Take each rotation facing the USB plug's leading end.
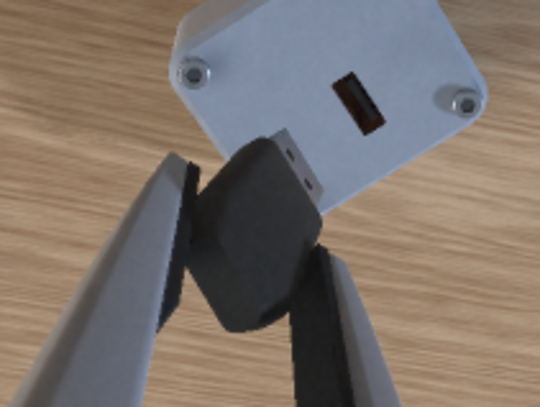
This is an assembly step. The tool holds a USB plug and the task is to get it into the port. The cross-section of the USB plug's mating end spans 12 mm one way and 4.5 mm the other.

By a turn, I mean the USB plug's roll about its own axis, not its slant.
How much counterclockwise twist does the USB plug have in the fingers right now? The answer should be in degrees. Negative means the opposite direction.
+21
